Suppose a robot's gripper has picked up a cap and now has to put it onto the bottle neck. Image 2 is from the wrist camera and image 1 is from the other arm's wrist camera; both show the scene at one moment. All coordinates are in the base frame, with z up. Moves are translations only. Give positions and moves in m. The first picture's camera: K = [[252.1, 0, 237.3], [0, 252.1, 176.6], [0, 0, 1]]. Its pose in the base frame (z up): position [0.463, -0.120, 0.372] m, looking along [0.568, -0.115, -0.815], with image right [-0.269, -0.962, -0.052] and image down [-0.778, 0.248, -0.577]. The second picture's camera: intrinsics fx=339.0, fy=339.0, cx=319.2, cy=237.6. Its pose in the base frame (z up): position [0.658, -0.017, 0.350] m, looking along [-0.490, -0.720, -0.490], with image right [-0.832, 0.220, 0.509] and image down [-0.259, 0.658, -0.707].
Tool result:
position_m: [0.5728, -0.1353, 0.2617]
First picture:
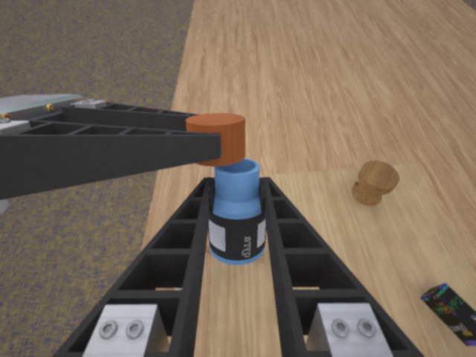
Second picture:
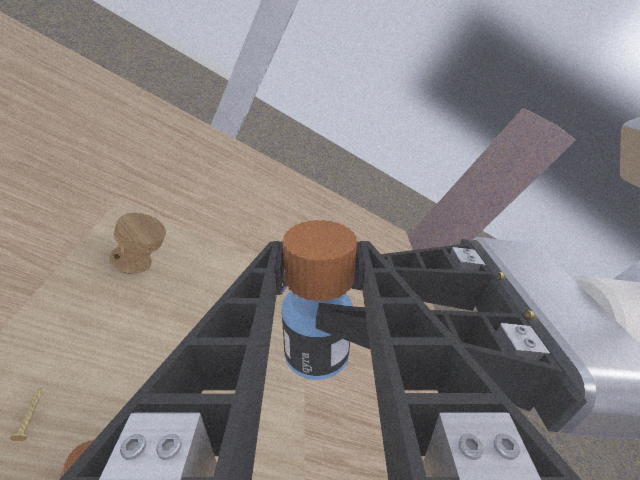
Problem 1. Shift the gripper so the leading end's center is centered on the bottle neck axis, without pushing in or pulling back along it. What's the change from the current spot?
[-0.0025, -0.0119, -0.0010]
